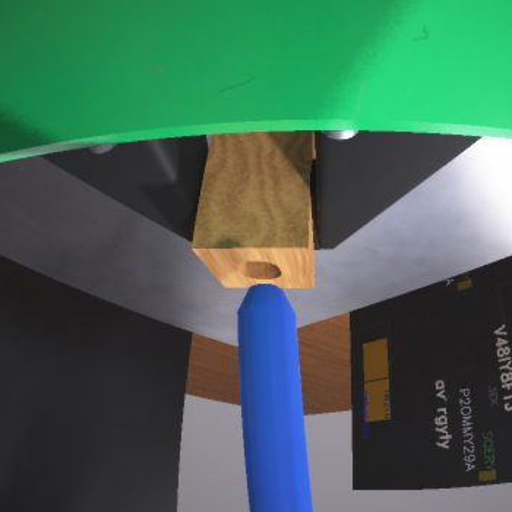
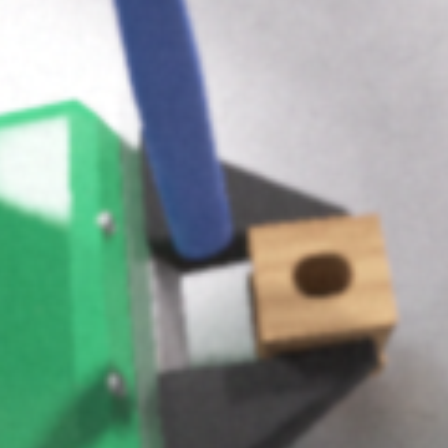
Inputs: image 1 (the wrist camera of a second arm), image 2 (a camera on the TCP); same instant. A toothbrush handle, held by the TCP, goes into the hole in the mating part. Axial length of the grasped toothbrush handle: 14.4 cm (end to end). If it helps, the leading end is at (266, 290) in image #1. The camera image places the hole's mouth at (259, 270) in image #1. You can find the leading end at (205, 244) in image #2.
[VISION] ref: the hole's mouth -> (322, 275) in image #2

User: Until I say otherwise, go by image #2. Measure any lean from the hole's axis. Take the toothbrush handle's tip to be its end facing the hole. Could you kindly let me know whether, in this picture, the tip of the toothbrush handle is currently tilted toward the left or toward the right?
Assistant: The tip is tilted toward the right.
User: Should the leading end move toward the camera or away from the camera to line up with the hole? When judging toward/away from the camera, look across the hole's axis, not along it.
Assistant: Toward
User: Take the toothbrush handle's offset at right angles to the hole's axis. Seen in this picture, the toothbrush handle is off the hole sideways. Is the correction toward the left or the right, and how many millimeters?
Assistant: Toward the right, 22.2 mm
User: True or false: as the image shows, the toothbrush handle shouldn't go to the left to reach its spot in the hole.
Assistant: True
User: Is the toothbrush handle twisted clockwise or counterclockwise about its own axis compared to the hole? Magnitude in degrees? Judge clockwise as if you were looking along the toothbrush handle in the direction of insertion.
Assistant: 18° counterclockwise
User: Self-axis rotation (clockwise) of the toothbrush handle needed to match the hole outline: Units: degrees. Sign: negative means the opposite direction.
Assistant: 18
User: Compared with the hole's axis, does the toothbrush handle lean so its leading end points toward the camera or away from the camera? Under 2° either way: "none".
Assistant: Toward
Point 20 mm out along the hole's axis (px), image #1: (254, 361)
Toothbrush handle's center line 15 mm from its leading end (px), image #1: (271, 385)
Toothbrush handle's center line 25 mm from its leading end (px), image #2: (190, 184)
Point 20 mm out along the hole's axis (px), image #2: (328, 244)
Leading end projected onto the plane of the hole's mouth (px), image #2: (208, 260)
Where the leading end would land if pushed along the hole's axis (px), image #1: (270, 228)
